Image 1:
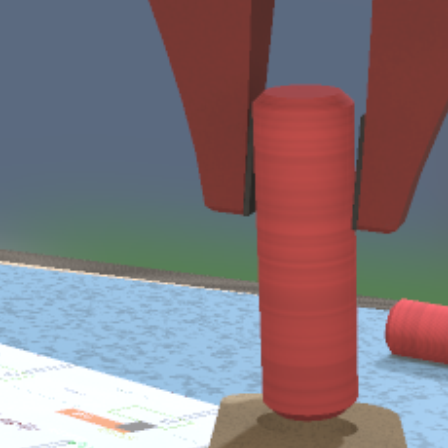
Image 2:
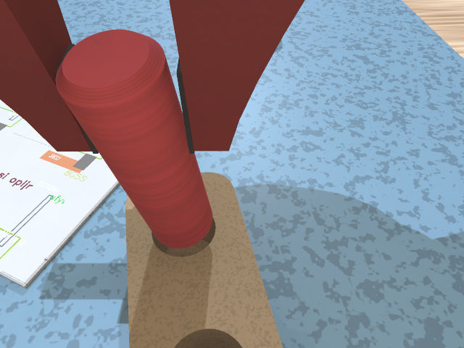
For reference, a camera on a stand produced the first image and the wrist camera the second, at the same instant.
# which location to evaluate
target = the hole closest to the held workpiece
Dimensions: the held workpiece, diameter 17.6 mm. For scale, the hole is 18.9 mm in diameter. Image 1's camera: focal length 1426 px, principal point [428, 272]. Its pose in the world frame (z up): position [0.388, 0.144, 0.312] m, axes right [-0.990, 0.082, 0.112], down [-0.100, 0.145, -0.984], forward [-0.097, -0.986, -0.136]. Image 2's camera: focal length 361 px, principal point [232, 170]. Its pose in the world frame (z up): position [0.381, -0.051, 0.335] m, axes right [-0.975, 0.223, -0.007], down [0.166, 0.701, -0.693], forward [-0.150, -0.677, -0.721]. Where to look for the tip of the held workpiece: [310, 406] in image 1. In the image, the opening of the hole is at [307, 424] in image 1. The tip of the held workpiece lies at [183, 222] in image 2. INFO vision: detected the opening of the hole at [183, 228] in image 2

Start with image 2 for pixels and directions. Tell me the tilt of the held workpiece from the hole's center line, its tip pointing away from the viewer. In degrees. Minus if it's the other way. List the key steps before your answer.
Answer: Tip at [183, 222]
50 mm back along its center line: [125, 97]
If it were straight, that would be at [156, 66]
The difference has a component of 22.4 px toward the viewer
At about 2.95 px/mm, that's 22.4 / 2.95 = 7.6 mm
Its tail end leans asin(7.6 / 50) = 9° that way, so its tip points away from the viewer
So: 9
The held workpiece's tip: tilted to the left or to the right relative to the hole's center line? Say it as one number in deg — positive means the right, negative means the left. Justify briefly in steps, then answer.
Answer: Tip at [183, 222]
50 mm back along its center line: [125, 97]
If it were straight, that would be at [156, 66]
The difference has a component of 34.8 px to the left
At about 5.62 px/mm, that's 34.8 / 5.62 = 6.2 mm
Its tail end leans asin(6.2 / 50) = 7° that way, so its tip points to the right
So: 7
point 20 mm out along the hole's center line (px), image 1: [318, 318]
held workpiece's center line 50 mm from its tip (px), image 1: [304, 141]
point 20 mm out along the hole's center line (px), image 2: [175, 183]
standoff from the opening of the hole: 3.4 mm
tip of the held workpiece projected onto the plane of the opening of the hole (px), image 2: [184, 228]
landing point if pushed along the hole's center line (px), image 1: [308, 424]
